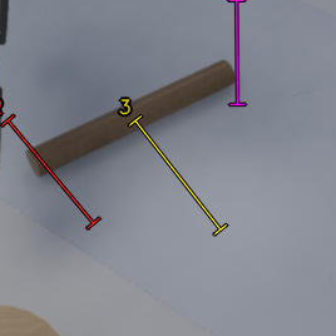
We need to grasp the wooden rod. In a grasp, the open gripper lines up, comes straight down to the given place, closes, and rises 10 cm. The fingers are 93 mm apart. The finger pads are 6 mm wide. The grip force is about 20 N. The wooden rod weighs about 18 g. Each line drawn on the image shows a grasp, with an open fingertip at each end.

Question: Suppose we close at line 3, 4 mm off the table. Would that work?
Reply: No
